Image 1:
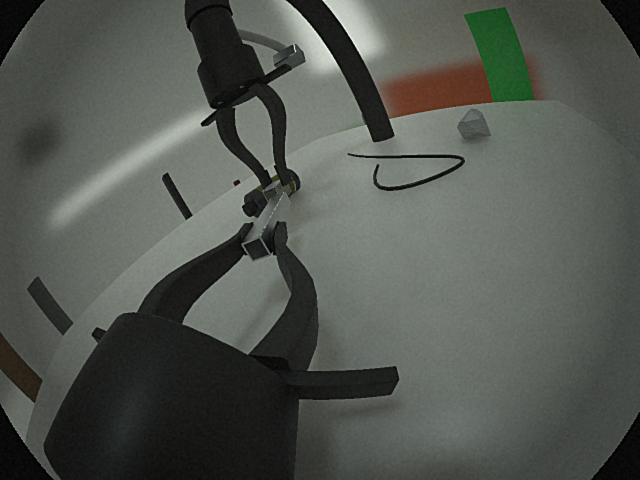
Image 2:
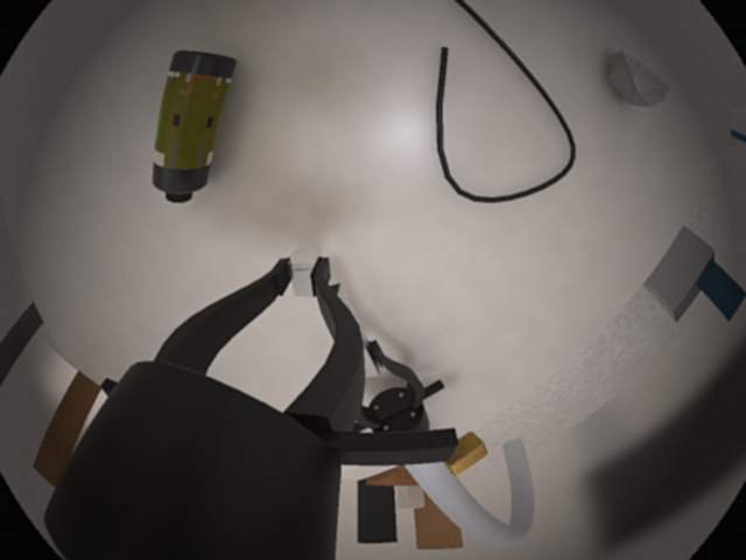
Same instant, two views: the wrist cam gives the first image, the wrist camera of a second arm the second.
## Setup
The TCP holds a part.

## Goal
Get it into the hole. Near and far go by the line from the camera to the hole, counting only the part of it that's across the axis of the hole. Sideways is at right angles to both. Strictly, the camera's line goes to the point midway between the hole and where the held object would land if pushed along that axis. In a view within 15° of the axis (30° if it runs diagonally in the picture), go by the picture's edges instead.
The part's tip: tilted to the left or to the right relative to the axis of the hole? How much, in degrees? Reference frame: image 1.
left, 5 deg

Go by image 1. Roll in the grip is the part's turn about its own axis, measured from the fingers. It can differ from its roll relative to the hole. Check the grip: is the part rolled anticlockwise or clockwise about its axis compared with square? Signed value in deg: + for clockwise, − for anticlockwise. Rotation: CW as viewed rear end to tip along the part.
-21

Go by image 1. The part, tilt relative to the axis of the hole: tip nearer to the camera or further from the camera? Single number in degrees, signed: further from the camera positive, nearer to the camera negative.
16

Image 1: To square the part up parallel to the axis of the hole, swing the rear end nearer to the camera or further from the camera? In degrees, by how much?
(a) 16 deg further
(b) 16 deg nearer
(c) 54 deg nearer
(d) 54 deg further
a

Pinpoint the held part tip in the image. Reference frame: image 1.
(281, 200)

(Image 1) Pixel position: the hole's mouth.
(272, 196)

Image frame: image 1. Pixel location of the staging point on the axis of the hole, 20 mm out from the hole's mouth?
(263, 204)

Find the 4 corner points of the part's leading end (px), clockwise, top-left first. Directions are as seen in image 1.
(272, 196), (285, 190), (291, 203), (278, 209)

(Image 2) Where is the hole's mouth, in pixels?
(310, 289)

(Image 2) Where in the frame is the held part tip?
(330, 290)

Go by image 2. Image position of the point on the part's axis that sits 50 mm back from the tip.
(354, 337)

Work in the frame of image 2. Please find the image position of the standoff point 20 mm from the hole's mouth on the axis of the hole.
(315, 311)

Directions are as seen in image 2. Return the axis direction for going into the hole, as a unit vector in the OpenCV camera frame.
[-0.01, -0.83, -0.56]

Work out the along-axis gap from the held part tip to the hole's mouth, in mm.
5.7 mm

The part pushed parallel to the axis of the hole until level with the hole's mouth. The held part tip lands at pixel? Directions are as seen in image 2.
(329, 284)

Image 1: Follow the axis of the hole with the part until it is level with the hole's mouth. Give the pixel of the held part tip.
(284, 197)
